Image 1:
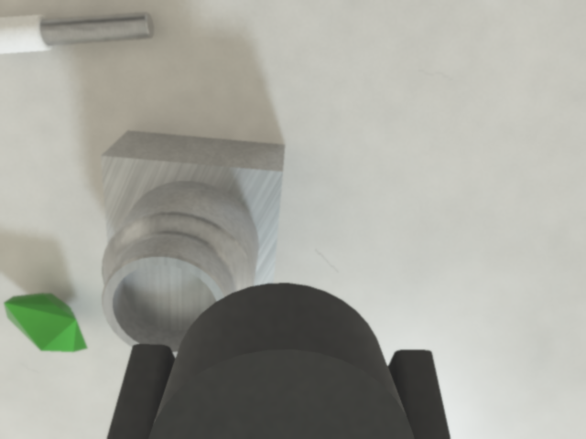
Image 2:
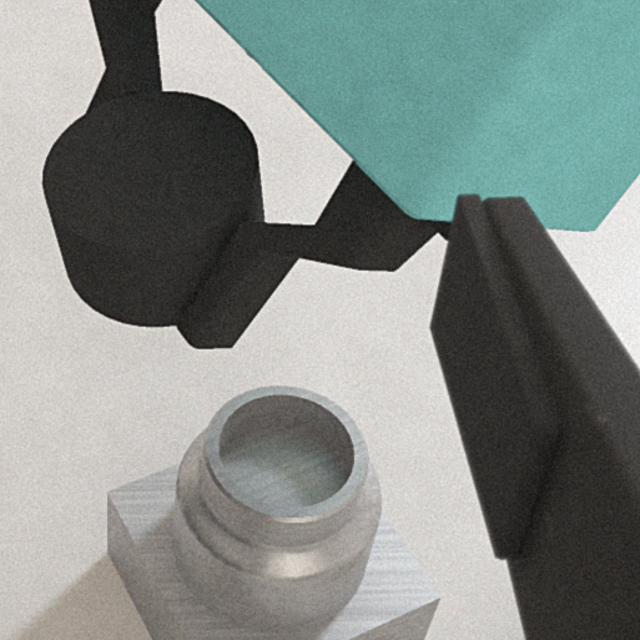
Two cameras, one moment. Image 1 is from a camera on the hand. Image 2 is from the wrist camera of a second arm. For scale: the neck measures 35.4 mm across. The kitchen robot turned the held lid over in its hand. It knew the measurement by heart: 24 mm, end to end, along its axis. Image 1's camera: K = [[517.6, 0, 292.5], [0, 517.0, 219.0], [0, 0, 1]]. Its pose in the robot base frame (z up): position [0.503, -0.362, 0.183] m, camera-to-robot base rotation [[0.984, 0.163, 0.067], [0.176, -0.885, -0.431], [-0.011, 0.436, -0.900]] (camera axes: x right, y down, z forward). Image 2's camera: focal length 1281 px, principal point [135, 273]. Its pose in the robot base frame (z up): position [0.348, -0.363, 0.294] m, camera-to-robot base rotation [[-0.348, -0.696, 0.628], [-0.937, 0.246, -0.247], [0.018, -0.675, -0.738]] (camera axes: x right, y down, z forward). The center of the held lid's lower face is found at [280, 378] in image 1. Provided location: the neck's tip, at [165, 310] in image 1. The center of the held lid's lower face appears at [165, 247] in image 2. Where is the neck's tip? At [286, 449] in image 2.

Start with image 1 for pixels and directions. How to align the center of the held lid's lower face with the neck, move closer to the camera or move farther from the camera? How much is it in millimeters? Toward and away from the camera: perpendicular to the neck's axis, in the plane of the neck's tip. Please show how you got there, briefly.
Image 1: leading end at [280, 378], neck at [165, 310]
Image 2: leading end at [165, 247], neck at [286, 449]
Let g be the gap along the axis, d the offset away from image 1's camera, and s the offset to the right in image 1
s ≈ 28.9 mm
In image 1 it looks 5.2 mm out along the axis: 0.62 g + 0.78 d - 0.12 s = 5.2
In image 2 it looks -31.2 mm across the axis (right is positive): 0.87 d - 0.49 s = -31.2
Solving: g = 38.6 mm, d = -19.6 mm
Answer: 19.6 mm farther
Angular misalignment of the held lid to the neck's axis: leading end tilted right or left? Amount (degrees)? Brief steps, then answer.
Leading end at [280, 378]
10 mm back along its center line: [280, 411]
If it were straight, that would be at [278, 418]
The difference has a component of 0.3 px right
At about 5.55 px/mm, that's 0.3 / 5.55 = 0.1 mm
Its tail end leans asin(0.1 / 10) = 1° that way, so its leading end points left
Answer: 1 deg left
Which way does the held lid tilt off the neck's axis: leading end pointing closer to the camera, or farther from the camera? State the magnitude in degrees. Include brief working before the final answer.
If it were straight, the held lid would be seen about 43° from end-on
It's seen about 34° from end-on
Its tail end leans 43 - 34 = 9° closer to the camera, so its leading end points farther from the camera
Answer: 9 deg farther
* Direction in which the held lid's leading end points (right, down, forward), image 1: [-0.04, -0.29, 0.96]
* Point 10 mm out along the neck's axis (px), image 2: [291, 421]
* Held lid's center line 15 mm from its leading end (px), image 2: [155, 196]
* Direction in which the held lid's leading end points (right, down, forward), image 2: [0.14, 0.64, 0.76]
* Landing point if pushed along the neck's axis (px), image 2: [159, 365]
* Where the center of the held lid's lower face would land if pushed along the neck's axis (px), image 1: [285, 274]
